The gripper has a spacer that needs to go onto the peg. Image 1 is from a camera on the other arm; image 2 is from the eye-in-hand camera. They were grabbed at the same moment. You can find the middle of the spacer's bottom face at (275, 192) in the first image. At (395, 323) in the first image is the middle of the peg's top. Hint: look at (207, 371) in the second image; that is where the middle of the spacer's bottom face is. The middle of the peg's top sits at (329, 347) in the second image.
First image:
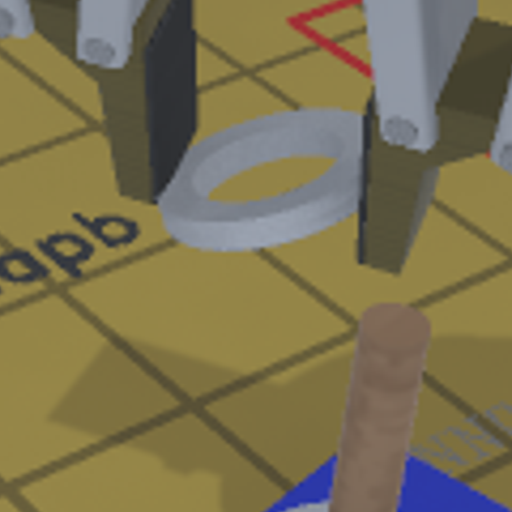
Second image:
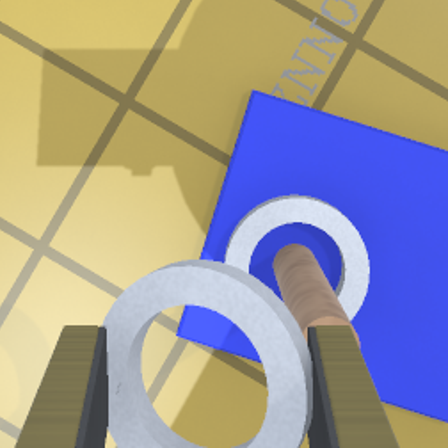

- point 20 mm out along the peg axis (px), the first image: (415, 211)
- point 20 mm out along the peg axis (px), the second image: (350, 395)
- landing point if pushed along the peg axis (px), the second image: (207, 337)
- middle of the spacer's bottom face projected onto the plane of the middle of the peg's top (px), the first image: (264, 278)

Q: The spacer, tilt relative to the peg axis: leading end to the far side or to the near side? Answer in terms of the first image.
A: near side

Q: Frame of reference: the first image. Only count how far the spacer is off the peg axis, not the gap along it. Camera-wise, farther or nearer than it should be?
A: Farther

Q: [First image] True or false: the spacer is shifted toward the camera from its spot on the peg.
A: False

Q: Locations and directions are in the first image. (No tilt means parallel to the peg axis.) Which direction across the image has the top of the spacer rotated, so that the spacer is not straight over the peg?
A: Left

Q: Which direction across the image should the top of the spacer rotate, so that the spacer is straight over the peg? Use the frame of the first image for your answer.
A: Right

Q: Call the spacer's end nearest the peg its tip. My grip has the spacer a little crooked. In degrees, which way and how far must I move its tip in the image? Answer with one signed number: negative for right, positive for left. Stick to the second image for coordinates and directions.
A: 21°

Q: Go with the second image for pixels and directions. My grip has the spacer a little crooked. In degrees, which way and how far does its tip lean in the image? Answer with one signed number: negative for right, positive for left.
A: -21°
